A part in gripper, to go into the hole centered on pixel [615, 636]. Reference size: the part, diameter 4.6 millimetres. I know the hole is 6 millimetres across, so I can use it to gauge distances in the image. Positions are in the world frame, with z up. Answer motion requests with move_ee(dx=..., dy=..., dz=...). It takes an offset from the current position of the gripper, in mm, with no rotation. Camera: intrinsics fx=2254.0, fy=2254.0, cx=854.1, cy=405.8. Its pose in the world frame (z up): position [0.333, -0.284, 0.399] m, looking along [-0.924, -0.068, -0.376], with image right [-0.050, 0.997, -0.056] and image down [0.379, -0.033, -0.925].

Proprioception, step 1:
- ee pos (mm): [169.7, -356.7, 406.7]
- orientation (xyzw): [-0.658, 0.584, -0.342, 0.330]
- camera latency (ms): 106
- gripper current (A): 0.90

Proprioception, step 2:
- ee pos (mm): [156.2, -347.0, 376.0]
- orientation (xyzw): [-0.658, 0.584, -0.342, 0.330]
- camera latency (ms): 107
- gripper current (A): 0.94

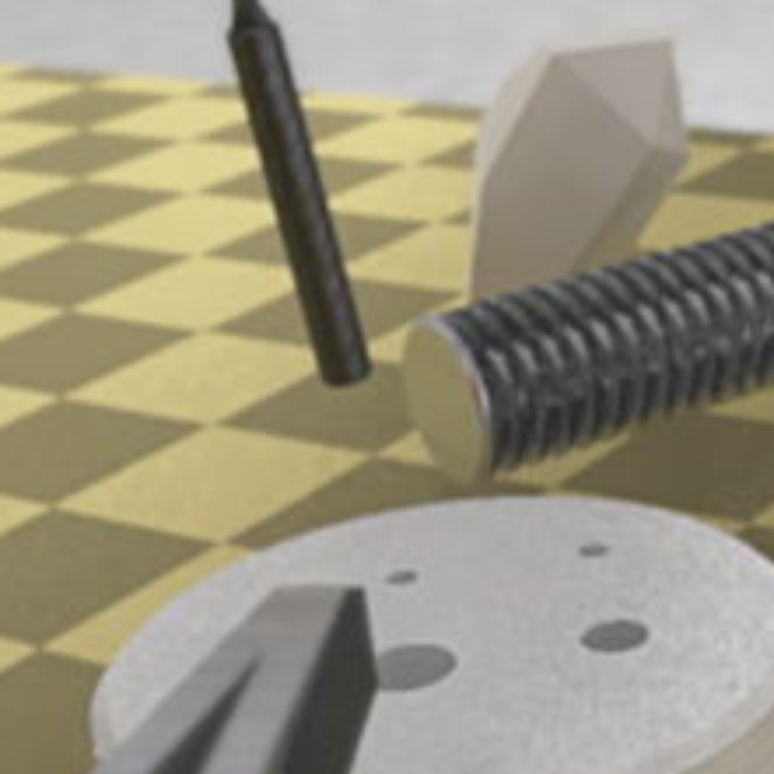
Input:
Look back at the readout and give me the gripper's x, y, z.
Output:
[156.2, -347.0, 376.0]
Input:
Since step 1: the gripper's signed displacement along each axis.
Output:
[-13.5, 9.7, -30.7]
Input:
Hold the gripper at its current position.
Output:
move_ee(dx=0.0, dy=0.0, dz=0.0)
